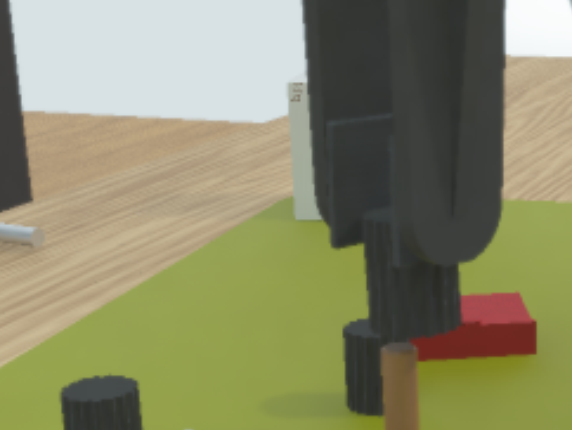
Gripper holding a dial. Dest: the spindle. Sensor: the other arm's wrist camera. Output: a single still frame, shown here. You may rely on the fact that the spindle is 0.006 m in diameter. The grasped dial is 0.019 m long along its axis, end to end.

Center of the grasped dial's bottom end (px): x=416, y=325
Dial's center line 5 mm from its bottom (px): x=414, y=296
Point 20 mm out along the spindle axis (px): x=394, y=230
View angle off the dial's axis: 73.9°
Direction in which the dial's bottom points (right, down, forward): [0.04, 0.97, 0.25]
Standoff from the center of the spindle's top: 3 mm
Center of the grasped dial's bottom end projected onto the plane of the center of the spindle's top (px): x=416, y=342
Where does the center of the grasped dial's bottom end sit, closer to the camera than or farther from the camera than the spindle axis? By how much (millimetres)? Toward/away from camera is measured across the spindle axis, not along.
Farther, 2 mm
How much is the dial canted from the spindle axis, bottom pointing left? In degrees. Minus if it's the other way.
-1.7
